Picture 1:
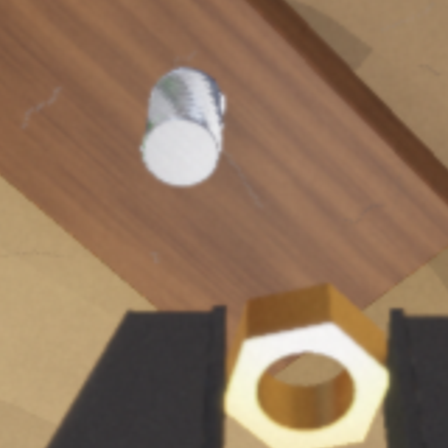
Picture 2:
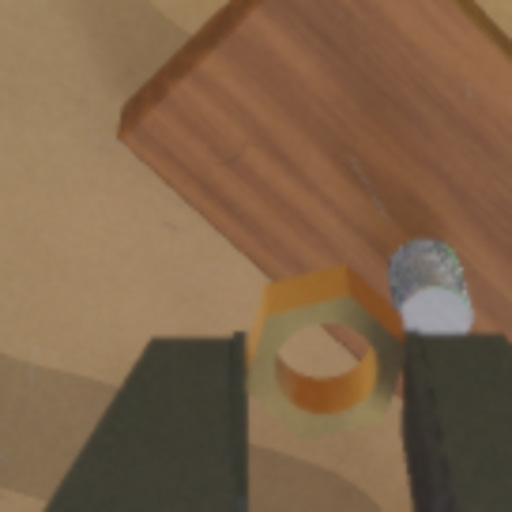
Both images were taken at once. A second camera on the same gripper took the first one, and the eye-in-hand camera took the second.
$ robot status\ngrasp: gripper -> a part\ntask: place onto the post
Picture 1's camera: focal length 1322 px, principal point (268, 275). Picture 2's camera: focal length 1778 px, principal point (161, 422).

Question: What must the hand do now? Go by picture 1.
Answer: Shift the part 12.6 mm left and 8.5 mm toward the camera. Then push it straight on.
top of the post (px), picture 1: (180, 153)
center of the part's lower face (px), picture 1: (304, 346)
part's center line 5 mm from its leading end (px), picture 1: (305, 379)
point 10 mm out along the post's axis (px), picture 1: (174, 202)
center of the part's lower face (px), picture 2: (322, 334)
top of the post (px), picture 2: (434, 320)
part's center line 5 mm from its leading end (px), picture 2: (325, 360)
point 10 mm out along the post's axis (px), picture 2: (443, 365)
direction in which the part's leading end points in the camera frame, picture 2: [0.04, -0.49, 0.87]
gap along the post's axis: 20.4 mm
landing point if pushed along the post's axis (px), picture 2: (314, 242)
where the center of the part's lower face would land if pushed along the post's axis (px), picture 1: (300, 231)
